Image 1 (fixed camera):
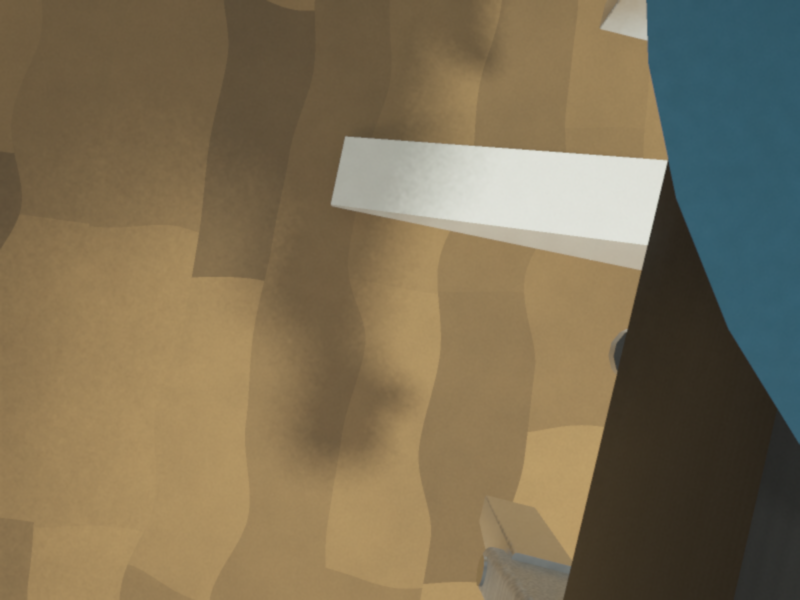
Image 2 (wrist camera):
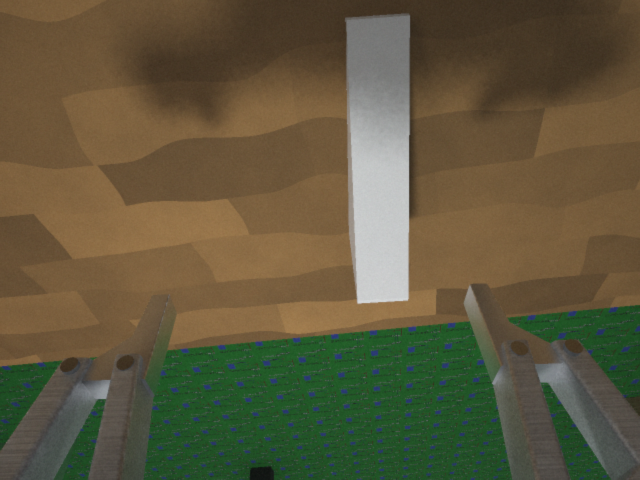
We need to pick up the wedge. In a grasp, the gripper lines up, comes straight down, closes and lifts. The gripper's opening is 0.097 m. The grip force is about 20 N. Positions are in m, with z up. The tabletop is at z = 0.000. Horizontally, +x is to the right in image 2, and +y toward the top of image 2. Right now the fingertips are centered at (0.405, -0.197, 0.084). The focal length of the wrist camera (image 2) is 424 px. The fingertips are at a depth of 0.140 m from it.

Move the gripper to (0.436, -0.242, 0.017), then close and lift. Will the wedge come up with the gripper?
Yes

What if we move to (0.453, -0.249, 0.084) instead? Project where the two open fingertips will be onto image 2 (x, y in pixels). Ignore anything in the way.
(319, 380) and (550, 372)

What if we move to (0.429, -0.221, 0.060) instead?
(260, 293) and (494, 284)

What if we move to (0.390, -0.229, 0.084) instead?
(155, 357) and (410, 348)
